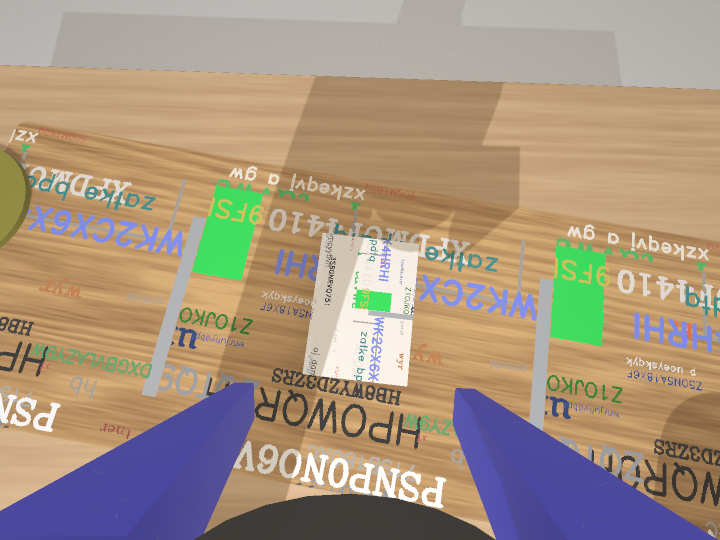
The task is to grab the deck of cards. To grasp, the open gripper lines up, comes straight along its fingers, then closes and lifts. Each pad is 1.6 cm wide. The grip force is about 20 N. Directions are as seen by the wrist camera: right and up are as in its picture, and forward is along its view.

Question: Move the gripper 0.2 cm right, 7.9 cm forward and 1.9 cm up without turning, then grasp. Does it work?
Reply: Yes.

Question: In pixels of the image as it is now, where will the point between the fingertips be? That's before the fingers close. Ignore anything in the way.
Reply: (358, 323)

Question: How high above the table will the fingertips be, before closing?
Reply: 1.2 cm

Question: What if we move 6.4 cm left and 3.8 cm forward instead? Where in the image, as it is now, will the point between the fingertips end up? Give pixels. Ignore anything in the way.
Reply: (233, 373)

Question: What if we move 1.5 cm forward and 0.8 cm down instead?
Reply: (354, 406)

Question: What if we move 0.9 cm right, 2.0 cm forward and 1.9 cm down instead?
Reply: (373, 425)

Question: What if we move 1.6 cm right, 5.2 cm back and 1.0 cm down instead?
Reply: (414, 531)
